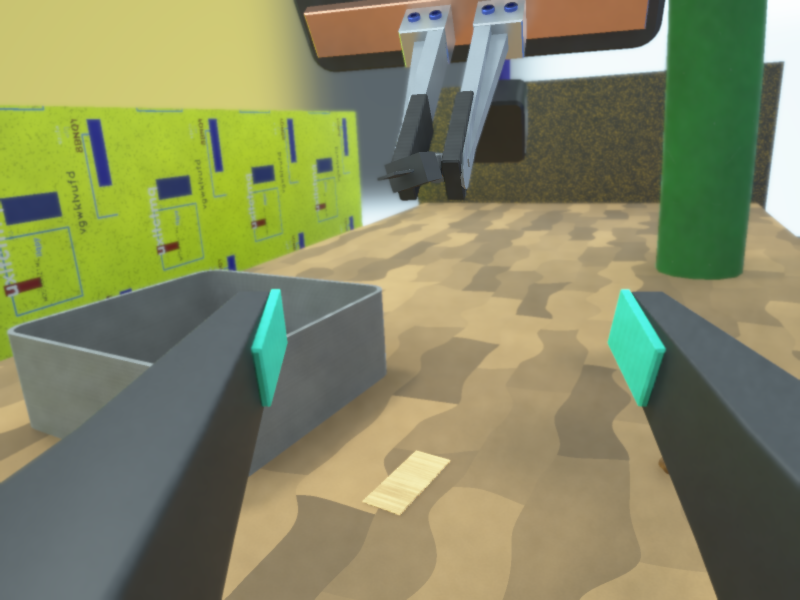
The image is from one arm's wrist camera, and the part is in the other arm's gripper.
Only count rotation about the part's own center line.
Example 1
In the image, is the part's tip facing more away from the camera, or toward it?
Toward
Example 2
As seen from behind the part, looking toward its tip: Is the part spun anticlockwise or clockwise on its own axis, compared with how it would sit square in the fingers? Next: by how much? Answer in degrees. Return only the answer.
Clockwise, 16.6 degrees
